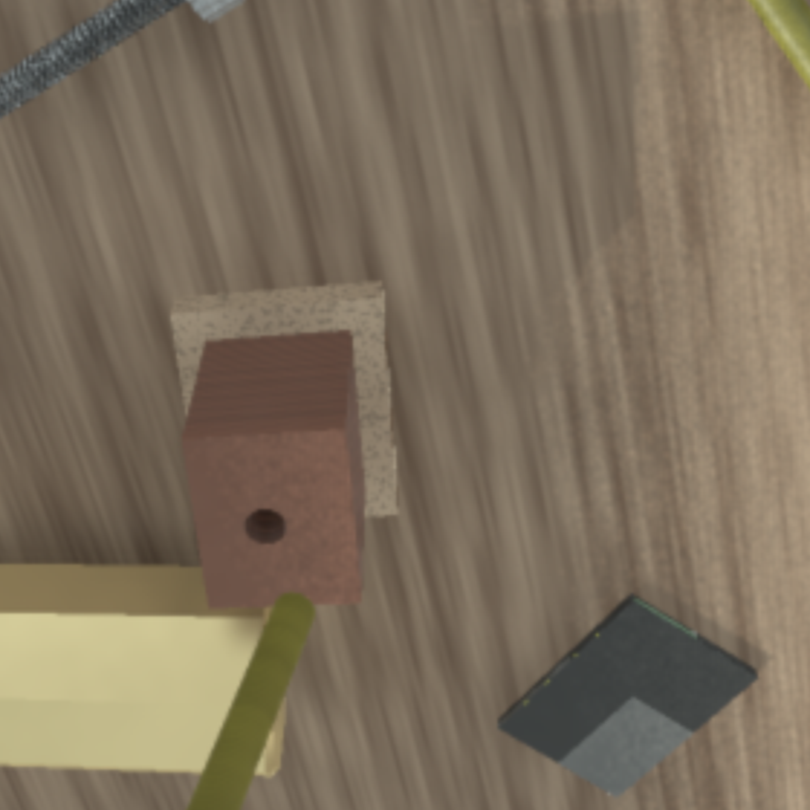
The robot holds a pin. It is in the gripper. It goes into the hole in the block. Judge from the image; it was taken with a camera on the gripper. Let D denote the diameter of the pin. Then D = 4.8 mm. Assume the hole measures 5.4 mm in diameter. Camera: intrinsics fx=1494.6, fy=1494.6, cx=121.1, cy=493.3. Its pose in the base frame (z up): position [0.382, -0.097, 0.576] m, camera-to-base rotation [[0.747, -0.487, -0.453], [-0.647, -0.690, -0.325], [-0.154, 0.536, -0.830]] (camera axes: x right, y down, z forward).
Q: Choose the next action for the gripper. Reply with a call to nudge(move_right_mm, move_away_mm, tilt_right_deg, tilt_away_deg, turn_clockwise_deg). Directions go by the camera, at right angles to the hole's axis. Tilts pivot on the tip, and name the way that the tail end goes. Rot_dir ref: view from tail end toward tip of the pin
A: nudge(-4.7, 2.6, 10, 0, 0)
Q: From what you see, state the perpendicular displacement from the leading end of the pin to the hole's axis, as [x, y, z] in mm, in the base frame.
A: [-5.2, 1.3, 0.0]
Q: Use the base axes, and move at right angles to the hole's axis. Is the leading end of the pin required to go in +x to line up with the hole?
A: No
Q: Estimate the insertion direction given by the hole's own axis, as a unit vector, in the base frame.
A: [0.00, 0.00, -1.00]
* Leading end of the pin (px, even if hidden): (295, 607)
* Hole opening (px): (265, 526)
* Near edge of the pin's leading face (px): (297, 593)
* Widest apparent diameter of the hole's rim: 43 px
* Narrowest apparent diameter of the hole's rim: 35 px
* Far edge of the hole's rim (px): (263, 544)
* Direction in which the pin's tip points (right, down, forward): [0.33, -0.51, 0.79]
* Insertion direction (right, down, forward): [0.15, -0.54, 0.83]
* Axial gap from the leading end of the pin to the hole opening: 19.5 mm
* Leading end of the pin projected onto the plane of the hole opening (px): (304, 513)
